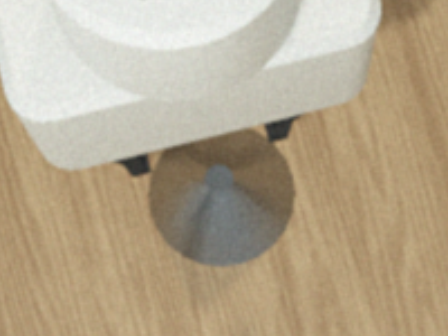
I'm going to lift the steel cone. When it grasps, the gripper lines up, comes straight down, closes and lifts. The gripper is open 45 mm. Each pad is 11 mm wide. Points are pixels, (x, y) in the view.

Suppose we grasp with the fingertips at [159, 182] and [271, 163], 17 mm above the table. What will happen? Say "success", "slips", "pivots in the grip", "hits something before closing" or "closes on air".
slips
